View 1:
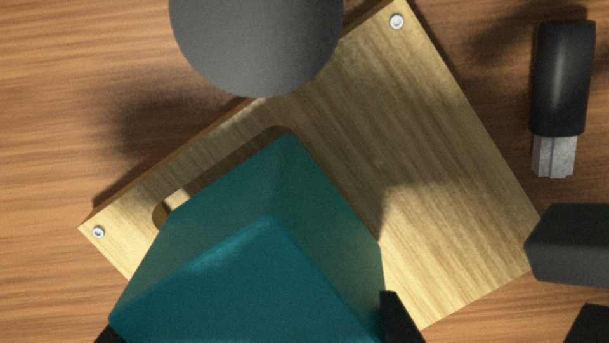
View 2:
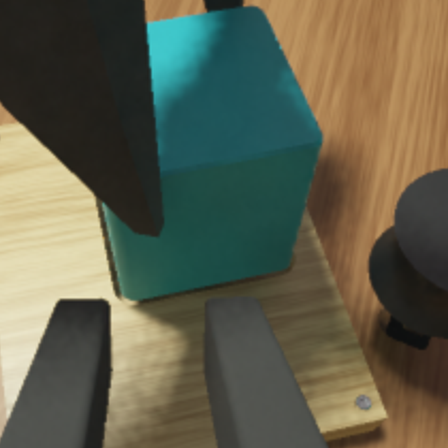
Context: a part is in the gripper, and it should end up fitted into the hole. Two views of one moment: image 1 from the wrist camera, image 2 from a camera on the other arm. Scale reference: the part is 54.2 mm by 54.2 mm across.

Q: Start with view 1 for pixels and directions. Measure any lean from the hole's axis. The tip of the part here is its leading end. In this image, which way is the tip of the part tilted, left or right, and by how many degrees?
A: Right, 2 degrees
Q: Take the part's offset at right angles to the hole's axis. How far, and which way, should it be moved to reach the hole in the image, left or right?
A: 3.7 mm left
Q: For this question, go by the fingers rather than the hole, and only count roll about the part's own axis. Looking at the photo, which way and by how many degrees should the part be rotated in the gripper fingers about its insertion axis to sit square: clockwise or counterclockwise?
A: clockwise, 31°
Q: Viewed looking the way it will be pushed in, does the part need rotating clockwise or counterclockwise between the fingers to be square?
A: clockwise
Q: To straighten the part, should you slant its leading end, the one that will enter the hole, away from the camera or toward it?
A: away
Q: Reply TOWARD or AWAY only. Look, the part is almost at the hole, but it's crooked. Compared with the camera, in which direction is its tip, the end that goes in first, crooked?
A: TOWARD
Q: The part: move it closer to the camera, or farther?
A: Farther
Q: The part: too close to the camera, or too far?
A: Too close
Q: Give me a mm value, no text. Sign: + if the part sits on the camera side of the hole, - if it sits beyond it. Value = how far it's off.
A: 2.4
